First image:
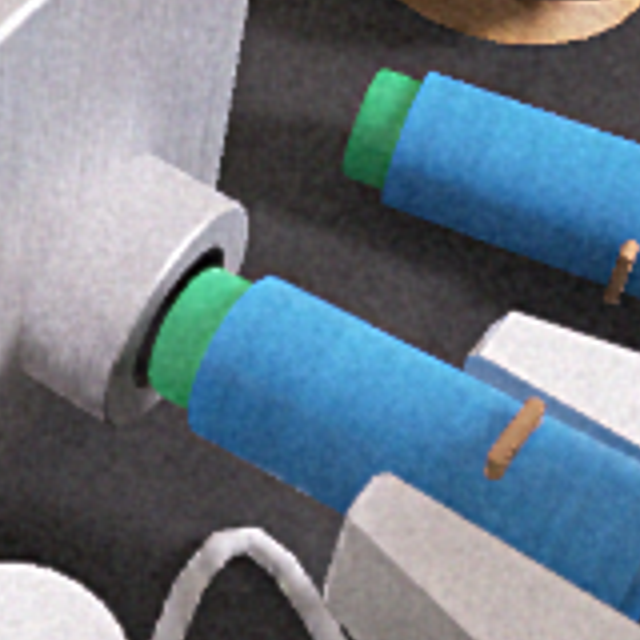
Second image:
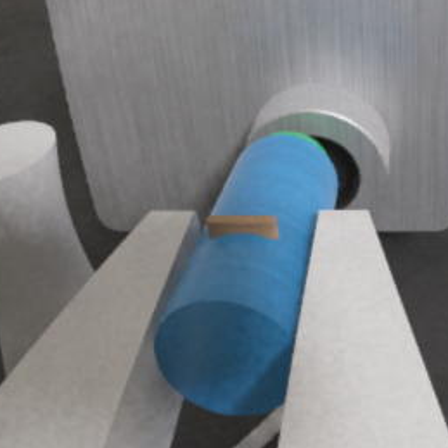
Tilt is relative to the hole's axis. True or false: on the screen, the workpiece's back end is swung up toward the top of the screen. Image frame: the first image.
True
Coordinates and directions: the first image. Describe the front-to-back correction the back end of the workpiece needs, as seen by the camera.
Leaning away from the camera
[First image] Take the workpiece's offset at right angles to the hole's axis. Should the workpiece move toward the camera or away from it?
away
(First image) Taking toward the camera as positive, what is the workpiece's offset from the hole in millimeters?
5 mm
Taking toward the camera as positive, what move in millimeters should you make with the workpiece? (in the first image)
-5 mm
